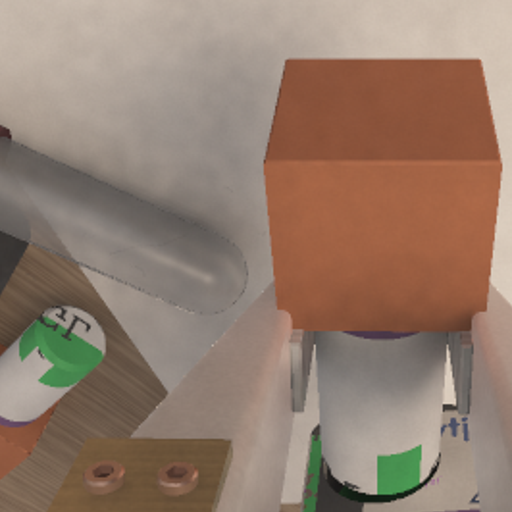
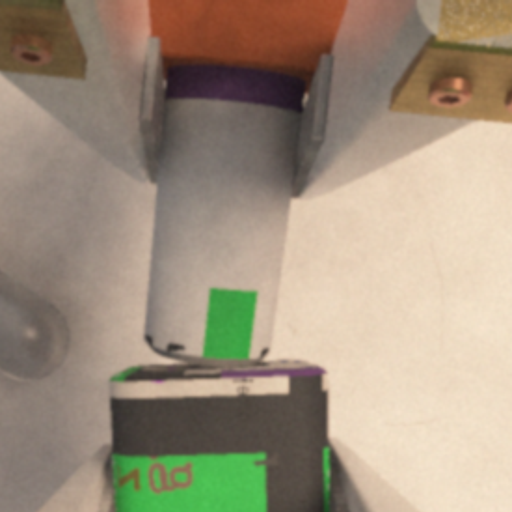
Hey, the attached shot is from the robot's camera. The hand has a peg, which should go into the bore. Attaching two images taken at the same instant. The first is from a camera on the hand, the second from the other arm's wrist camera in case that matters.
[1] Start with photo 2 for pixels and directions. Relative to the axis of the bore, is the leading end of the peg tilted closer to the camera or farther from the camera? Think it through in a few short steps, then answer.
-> If it were straight, the peg would be seen about 88° from end-on
It's seen about 79° from end-on
Its back end leans 88 - 79 = 9° closer to the camera, so its leading end points farther from the camera
Final answer: Farther
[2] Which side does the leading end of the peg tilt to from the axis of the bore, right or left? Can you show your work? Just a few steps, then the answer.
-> Leading end at (205, 354)
50 mm back along its center line: (234, 98)
If it were straight, that would be at (197, 105)
The difference has a component of 35.9 px right
At about 5.07 px/mm, that's 35.9 / 5.07 = 7.1 mm
Its back end leans asin(7.1 / 50) = 8° that way, so its leading end points left
Final answer: Left
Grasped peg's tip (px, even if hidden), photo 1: (380, 451)
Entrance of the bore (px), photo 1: (381, 459)
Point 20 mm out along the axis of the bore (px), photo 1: (368, 391)
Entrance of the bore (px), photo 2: (205, 366)
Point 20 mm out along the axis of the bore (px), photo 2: (202, 269)
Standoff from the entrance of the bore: 2.6 mm
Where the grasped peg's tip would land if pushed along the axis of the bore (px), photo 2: (206, 366)
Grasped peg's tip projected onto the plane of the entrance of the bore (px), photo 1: (381, 459)
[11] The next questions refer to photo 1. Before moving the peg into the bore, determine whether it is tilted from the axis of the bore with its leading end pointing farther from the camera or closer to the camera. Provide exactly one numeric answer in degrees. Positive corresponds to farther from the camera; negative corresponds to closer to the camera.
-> 10
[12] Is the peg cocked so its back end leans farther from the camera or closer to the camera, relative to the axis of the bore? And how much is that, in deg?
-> Closer, 10°
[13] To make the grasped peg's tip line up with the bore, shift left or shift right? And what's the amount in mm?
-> Left, 0.1 mm
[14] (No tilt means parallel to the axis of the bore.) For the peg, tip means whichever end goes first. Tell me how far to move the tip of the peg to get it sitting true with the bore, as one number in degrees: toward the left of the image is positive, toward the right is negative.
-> -7°
